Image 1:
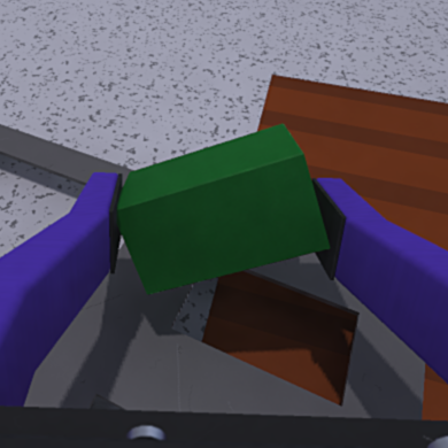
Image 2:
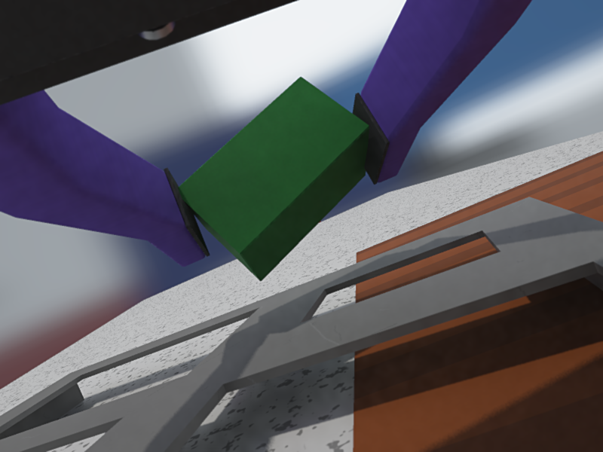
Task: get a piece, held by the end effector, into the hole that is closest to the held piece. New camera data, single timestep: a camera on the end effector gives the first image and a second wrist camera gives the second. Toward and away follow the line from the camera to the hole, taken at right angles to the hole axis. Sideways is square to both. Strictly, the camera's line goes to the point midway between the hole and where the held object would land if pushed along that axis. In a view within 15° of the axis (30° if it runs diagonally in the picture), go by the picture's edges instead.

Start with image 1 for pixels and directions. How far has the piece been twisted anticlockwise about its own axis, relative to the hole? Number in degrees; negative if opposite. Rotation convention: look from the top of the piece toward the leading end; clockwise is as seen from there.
25

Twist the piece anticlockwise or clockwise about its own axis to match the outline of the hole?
Clockwise

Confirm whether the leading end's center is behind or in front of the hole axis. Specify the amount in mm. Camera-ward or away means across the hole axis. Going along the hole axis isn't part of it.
4.2 mm behind

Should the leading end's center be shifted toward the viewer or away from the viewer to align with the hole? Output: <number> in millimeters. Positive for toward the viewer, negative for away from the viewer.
4.2

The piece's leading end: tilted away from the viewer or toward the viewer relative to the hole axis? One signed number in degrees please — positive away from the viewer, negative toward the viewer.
-17

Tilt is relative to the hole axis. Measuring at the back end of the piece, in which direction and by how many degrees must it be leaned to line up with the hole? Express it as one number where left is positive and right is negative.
-28°

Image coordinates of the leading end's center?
[231, 246]

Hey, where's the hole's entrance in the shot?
[266, 320]

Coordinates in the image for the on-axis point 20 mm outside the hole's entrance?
[278, 285]

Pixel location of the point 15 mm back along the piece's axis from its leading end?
[216, 201]

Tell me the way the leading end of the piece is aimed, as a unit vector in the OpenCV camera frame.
[0.34, 0.89, 0.29]

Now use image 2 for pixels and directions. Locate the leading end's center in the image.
[312, 209]

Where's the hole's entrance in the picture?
[396, 273]

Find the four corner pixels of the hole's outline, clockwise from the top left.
[324, 289], [482, 230], [500, 251], [299, 323]

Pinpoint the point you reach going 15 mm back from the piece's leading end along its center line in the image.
[276, 179]

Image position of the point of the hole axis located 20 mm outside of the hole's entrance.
[368, 208]

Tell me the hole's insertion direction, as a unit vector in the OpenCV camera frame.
[0.40, 0.92, 0.02]

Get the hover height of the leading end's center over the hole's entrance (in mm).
26.0

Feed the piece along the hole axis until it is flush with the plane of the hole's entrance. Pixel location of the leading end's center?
[347, 289]

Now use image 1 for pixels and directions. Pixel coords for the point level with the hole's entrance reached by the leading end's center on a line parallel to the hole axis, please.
[222, 294]

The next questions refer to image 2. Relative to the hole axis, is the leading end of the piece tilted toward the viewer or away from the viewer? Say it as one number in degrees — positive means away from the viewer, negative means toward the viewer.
-19

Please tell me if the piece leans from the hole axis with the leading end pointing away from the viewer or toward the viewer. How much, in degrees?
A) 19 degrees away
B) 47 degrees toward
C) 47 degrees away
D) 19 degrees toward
D
